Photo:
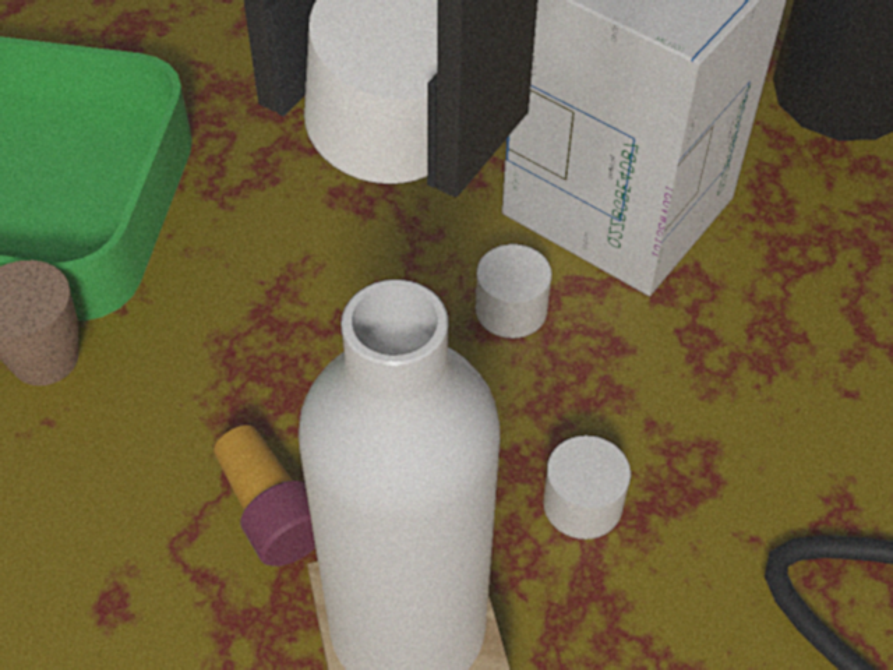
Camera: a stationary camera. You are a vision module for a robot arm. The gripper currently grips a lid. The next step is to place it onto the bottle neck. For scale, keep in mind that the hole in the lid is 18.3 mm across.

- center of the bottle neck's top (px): x=394, y=320
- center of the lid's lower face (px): x=384, y=118
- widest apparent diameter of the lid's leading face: 159 px
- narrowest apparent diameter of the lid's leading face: 125 px
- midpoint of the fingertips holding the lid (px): x=393, y=109
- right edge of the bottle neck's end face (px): x=447, y=318
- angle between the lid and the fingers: 10°
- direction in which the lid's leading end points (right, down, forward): [-0.13, 0.48, 0.87]
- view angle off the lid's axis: 38°
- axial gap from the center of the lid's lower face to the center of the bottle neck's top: 46.3 mm
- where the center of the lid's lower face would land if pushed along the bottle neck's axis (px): x=393, y=316

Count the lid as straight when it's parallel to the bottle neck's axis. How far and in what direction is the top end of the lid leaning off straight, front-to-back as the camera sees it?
7° toward the camera

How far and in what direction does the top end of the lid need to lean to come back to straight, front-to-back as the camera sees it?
7° away from the camera

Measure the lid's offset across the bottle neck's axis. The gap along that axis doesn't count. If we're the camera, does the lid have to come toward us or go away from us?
toward us

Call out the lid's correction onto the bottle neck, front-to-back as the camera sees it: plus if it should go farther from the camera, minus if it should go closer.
-0.8 mm
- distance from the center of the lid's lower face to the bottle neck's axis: 0.8 mm
